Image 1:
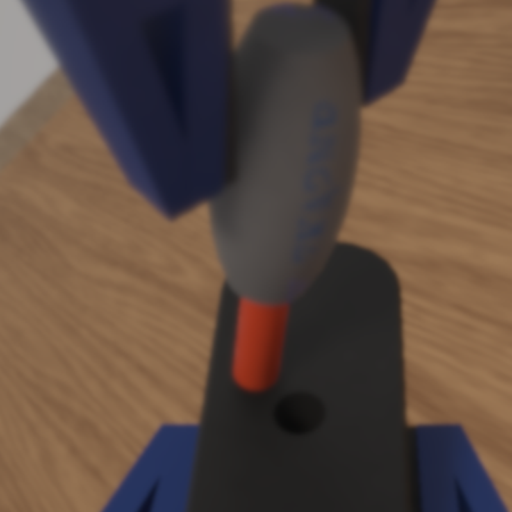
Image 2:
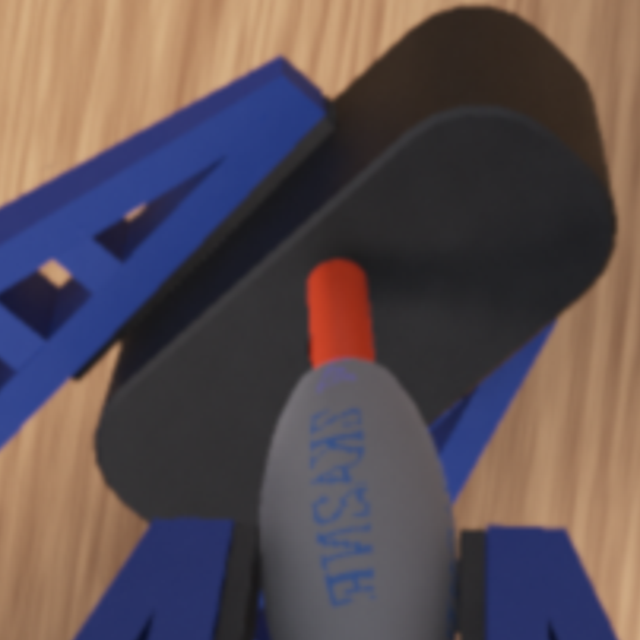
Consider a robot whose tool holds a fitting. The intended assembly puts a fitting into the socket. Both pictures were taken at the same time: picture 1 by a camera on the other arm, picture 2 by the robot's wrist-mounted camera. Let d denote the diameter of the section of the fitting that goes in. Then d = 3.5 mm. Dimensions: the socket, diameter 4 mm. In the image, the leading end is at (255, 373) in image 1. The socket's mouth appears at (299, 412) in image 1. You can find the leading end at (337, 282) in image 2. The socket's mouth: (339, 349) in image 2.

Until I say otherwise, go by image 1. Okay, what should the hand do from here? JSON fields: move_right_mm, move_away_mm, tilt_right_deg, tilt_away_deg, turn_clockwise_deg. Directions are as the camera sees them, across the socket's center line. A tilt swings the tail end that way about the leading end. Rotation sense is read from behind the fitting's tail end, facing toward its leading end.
{"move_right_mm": 3.1, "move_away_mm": -3.9, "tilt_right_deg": -8, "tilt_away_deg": 1, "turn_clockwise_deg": 0}
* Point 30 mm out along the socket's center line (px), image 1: (281, 84)
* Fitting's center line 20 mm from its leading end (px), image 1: (281, 177)
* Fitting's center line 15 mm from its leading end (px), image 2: (350, 454)
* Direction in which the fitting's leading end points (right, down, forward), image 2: [-0.11, -0.43, 0.89]
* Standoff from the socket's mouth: 0.4 mm
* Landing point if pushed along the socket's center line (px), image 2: (337, 279)
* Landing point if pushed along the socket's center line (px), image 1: (256, 376)
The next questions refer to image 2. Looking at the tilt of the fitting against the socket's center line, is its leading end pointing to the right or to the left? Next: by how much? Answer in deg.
6° left
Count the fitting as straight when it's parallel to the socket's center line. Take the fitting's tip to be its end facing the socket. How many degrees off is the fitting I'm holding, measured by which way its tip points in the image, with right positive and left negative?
-6°
